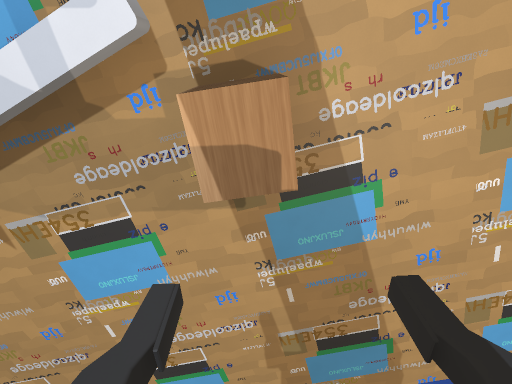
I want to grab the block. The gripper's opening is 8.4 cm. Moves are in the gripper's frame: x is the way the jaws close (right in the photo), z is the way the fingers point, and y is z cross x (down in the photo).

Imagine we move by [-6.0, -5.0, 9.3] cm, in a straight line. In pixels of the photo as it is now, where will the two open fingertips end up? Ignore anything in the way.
[110, 126] and [242, 122]

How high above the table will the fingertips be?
2.1 cm

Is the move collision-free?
No

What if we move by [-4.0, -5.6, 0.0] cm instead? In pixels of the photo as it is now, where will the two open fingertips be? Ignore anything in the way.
[31, 167] and [293, 157]

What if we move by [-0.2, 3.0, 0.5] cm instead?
[190, 331] and [369, 325]

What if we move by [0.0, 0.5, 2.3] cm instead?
[194, 265] and [366, 259]

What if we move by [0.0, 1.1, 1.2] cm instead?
[191, 291] and [373, 285]

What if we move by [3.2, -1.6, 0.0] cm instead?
[258, 258] and [479, 251]
